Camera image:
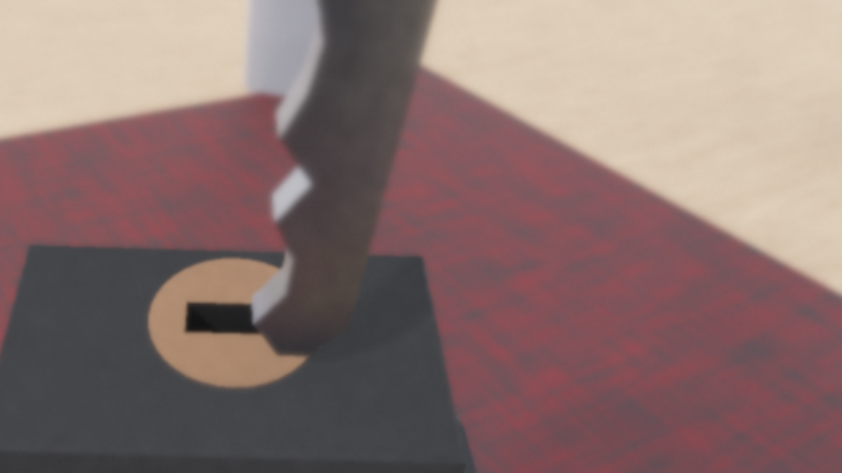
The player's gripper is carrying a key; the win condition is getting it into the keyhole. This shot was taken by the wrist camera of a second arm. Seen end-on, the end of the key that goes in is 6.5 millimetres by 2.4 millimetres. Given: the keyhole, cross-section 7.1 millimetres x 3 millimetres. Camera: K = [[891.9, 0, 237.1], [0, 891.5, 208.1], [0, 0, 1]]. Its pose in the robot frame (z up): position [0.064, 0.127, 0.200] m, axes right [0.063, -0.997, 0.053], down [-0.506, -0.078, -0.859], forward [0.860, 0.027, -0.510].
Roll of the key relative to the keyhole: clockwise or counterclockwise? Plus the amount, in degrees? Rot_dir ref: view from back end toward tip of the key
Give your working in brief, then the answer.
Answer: Across its tip, its midline runs from (276, 341) to (304, 342)
Matched to the keyhole, that would run from (276, 341) to (304, 343)
So it's rolled about 2° counterclockwise
Final answer: 2 degrees counterclockwise

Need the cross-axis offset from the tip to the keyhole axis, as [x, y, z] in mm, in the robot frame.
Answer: [4.3, 4.0, 0.8]

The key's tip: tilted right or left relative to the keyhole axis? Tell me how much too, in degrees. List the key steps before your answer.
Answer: Tip at (290, 342)
20 mm back along its center line: (342, 96)
If it were straight, that would be at (316, 92)
The difference has a component of 26.0 px right
At about 19.15 px/mm, that's 26.0 / 19.15 = 1.4 mm
Its back end leans asin(1.4 / 20) = 4° that way, so its tip points left
Final answer: 4 degrees left

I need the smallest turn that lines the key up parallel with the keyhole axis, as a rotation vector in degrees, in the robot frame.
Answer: [-4, 0, -1]

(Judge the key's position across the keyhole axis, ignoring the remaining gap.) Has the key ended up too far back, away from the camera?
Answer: No

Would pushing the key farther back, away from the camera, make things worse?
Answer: No

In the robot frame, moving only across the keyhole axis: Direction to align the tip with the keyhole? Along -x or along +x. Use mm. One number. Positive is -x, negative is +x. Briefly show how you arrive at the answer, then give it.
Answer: Move right ≈ -4.1 mm, along [0.00, -1.00, 0.01]
Move farther from the camera ≈ 4.4 mm, along [0.98, 0.00, 0.18]
x: -4.1 × 0.0 + 4.4 × 0.98 = 4.3 mm
Final answer: -4.3
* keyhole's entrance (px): (234, 318)
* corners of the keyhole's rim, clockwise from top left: (186, 302), (282, 304), (283, 335), (184, 333)
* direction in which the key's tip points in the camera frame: [-0.10, 0.74, 0.66]
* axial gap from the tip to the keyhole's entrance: 3.0 mm
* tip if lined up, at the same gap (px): (235, 290)
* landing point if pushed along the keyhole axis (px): (287, 370)
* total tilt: 4 degrees
